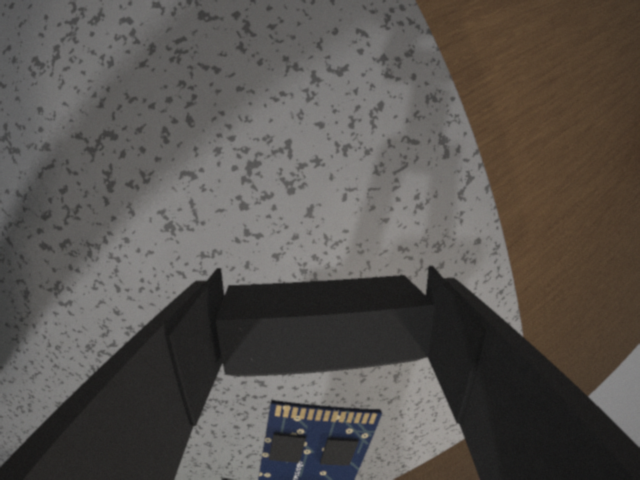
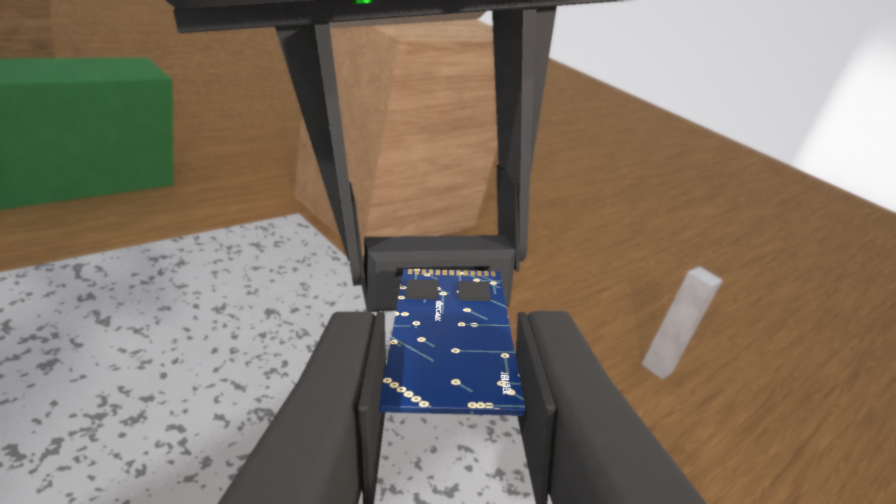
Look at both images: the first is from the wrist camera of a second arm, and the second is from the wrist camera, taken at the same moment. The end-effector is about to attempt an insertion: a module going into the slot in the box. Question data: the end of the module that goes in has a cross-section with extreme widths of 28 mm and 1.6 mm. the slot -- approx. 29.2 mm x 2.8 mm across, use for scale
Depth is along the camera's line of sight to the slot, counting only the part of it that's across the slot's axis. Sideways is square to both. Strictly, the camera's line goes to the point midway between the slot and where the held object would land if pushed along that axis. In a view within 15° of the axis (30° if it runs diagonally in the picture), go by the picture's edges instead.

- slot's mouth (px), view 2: (443, 272)
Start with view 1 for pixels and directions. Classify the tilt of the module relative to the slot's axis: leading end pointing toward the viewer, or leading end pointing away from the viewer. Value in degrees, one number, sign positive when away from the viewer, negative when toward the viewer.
1
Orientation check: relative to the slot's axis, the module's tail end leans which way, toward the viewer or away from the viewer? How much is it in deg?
toward, 1°
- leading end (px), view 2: (451, 272)
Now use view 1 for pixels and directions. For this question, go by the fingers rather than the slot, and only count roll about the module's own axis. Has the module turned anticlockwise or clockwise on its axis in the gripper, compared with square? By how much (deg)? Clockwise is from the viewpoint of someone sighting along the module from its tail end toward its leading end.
clockwise, 1°
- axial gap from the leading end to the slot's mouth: 10.8 mm
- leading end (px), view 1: (328, 407)
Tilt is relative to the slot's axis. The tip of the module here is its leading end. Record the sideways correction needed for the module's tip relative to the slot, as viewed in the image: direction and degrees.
Left, 12°
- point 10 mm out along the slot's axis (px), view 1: (326, 393)
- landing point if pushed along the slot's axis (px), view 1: (327, 373)
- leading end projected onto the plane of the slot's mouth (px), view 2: (444, 258)
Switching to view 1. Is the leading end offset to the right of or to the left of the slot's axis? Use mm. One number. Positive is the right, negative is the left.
0.4
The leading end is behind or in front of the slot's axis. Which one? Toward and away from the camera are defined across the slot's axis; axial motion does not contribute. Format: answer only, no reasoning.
in front
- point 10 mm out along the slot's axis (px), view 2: (450, 285)
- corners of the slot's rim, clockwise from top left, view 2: (397, 269), (489, 267), (488, 275), (396, 277)
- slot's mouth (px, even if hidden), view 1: (325, 362)
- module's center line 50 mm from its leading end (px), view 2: (451, 363)
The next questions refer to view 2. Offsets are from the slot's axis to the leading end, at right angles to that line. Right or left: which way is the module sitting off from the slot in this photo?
right
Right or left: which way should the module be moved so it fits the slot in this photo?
left
